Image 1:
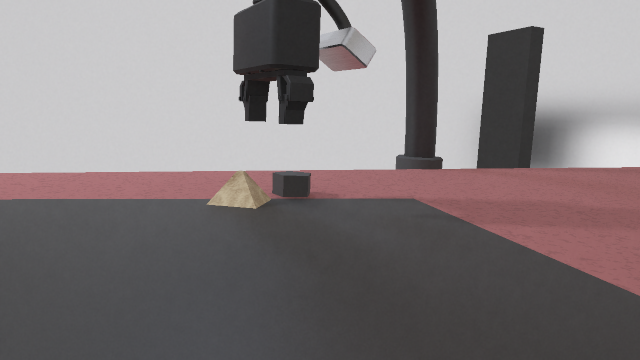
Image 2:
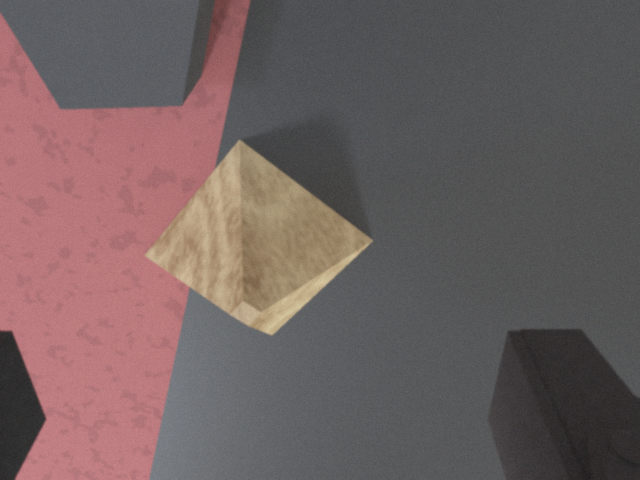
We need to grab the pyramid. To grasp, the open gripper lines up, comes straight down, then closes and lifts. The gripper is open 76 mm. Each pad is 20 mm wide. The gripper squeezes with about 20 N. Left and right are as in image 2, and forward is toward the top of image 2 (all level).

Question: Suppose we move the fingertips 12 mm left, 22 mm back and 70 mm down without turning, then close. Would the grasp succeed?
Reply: No

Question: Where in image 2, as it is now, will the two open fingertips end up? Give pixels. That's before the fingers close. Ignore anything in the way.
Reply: (116, 251) and (377, 250)

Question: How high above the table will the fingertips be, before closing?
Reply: 12 mm

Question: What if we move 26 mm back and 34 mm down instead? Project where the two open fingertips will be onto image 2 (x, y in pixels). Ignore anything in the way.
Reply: (124, 350) and (440, 351)

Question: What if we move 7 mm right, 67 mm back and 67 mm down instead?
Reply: (198, 372) and (429, 372)

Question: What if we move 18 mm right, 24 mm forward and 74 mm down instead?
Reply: (206, 94) and (507, 93)

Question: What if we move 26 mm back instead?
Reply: (69, 474) and (473, 474)

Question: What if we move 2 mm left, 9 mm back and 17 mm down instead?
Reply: (72, 346) and (458, 346)
